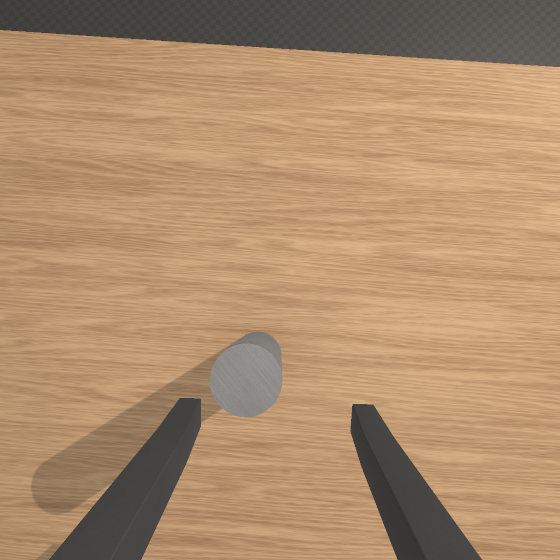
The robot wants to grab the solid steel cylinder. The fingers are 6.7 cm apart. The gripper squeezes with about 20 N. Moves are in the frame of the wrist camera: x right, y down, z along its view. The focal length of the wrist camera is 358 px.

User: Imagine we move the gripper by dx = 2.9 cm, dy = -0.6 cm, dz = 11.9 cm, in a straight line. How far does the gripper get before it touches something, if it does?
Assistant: About 3.1 cm
